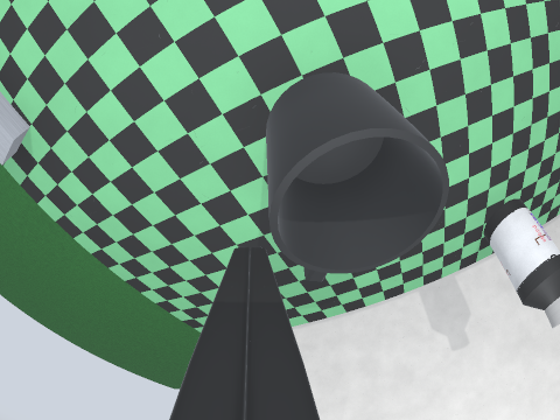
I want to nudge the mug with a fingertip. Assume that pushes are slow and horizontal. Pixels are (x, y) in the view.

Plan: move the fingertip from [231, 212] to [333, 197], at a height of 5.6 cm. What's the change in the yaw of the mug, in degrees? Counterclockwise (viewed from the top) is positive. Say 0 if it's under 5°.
0
